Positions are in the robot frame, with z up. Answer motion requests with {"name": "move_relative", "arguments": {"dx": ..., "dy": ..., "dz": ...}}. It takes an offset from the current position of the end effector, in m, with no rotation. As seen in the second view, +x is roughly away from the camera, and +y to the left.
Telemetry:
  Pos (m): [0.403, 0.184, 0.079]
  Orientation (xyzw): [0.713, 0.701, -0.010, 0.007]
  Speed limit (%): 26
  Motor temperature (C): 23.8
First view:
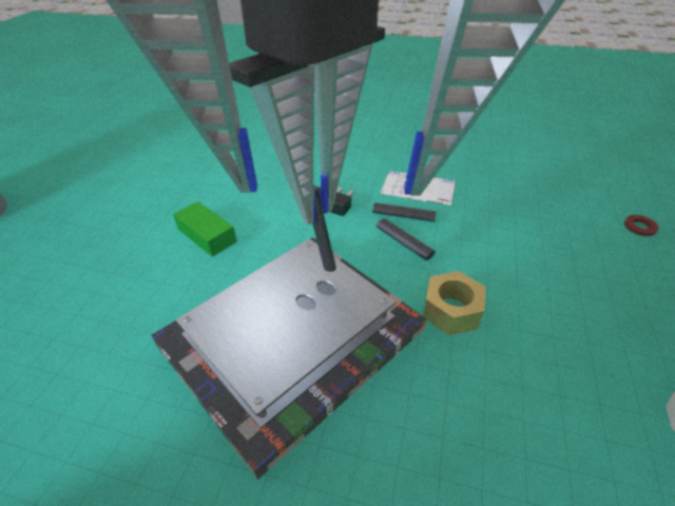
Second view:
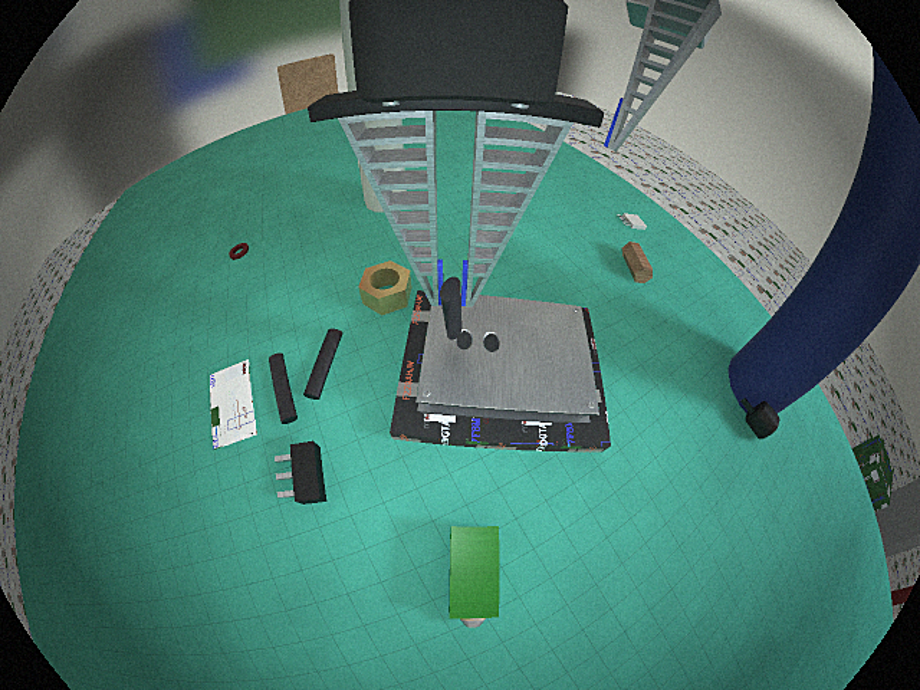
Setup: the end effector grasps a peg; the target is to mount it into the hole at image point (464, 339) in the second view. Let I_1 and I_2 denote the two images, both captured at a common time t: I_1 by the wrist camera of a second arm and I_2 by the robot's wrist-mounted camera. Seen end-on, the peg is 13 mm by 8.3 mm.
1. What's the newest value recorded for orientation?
[0.713, 0.701, -0.010, 0.007]

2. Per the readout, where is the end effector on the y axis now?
0.184

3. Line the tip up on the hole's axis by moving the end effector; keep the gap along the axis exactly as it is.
{"name": "move_relative", "arguments": {"dx": 0.002, "dy": -0.007, "dz": 0.000}}
